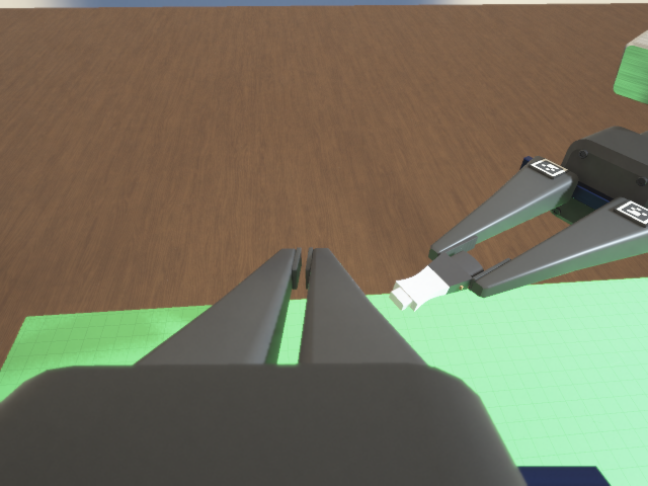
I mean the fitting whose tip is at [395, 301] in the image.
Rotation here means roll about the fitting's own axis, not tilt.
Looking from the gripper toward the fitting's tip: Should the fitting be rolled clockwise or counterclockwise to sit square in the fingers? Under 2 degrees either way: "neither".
clockwise
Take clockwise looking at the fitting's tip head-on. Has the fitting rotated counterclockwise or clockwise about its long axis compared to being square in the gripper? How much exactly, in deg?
8 degrees clockwise
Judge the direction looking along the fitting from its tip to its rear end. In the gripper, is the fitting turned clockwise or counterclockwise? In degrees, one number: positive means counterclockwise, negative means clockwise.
-8
